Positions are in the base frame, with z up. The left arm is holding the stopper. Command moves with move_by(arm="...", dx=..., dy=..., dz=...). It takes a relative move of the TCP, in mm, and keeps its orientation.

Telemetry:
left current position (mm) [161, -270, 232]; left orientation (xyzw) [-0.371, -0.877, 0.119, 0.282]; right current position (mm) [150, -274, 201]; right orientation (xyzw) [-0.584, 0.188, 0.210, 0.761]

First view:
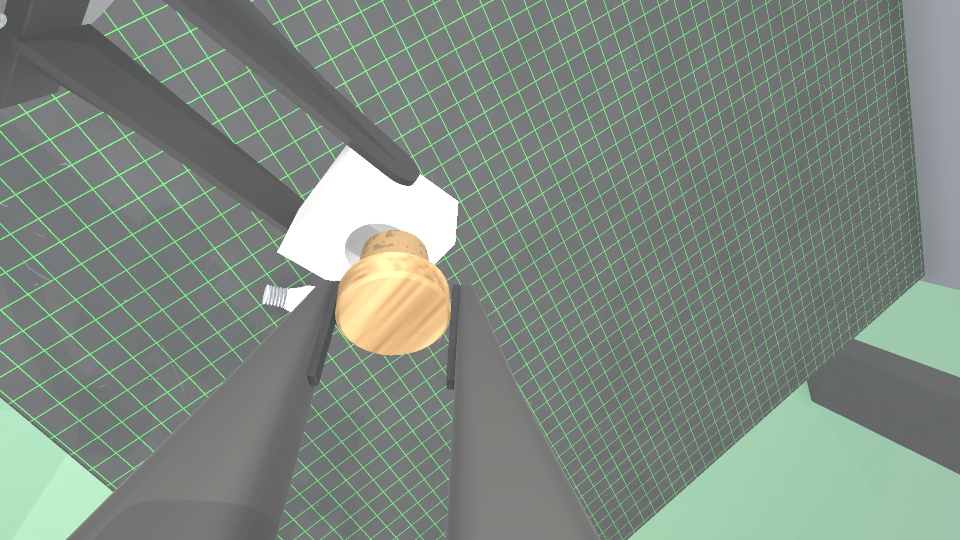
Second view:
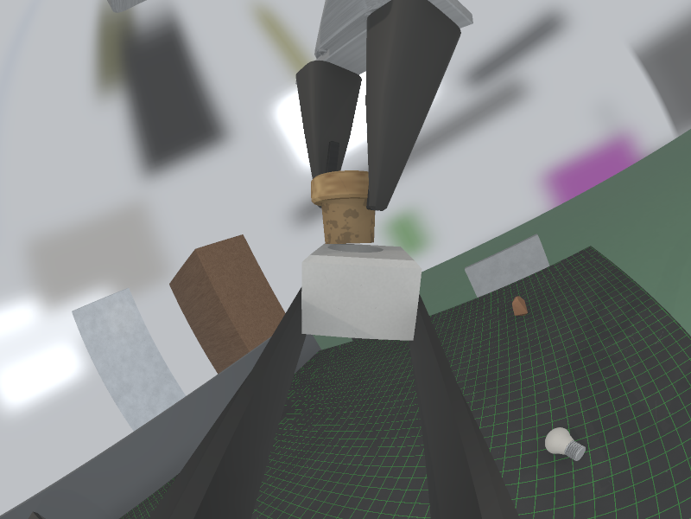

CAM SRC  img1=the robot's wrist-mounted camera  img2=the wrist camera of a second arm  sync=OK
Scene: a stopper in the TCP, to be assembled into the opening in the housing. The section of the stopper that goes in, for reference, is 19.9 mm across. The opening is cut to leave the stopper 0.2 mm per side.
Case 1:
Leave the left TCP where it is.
move_by(arm="left", dx=0, dy=0, dz=0)
